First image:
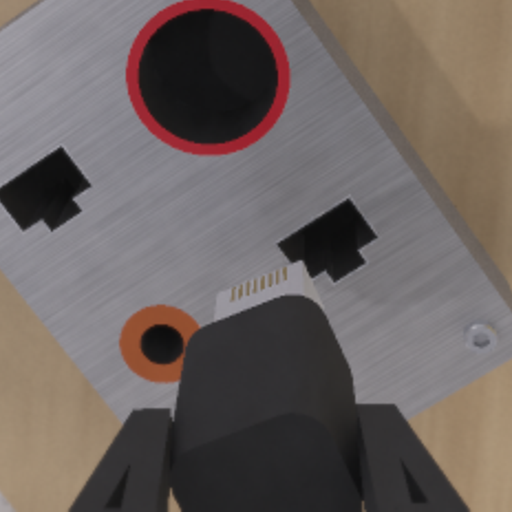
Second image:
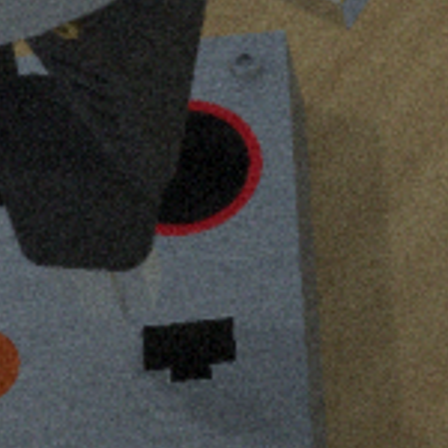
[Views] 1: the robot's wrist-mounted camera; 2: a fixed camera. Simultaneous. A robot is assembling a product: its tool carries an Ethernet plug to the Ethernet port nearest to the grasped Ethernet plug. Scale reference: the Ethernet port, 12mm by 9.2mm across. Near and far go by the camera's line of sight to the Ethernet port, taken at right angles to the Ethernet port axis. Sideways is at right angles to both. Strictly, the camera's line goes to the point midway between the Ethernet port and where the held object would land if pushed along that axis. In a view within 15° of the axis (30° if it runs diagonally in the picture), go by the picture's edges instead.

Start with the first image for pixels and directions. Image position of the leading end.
[270, 298]
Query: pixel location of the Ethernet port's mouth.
[327, 240]
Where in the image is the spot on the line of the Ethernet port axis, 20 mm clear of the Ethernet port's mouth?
[332, 316]
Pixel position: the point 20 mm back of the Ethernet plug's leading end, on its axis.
[268, 390]
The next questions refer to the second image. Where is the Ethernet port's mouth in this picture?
[189, 344]
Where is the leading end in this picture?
[113, 287]
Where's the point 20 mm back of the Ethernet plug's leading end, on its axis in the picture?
[84, 199]
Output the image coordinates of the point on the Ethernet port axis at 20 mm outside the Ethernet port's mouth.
[161, 260]
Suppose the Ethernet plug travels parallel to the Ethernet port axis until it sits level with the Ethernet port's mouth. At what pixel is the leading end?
[130, 335]
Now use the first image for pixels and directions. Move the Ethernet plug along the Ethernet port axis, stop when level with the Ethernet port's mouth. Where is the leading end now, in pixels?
[271, 255]
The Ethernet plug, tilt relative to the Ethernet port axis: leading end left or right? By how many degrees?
left, 1°
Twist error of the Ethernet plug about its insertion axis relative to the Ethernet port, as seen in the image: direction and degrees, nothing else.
clockwise 11°
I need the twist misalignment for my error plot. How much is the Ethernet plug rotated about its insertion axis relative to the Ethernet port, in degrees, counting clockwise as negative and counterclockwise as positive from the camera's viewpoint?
-11°
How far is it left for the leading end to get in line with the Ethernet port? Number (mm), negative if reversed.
-7.6
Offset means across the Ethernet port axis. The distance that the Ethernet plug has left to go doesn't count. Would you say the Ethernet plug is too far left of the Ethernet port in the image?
Yes
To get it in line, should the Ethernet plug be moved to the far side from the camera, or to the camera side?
To the camera side, 2.2 mm.
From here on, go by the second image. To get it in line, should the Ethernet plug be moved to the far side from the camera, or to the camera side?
To the camera side, 4.1 mm.
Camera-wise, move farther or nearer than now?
Nearer
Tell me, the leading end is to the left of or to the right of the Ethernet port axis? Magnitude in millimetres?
left, 6.7 mm
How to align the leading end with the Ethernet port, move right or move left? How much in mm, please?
right, 6.7 mm
